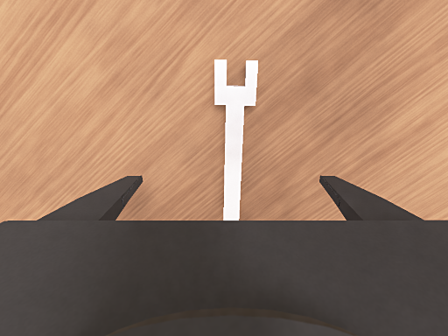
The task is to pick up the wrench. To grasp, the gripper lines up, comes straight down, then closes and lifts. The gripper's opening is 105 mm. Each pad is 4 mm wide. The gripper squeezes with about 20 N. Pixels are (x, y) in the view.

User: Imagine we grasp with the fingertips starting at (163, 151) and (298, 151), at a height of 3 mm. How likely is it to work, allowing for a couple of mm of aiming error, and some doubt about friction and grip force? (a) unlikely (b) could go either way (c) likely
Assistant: c
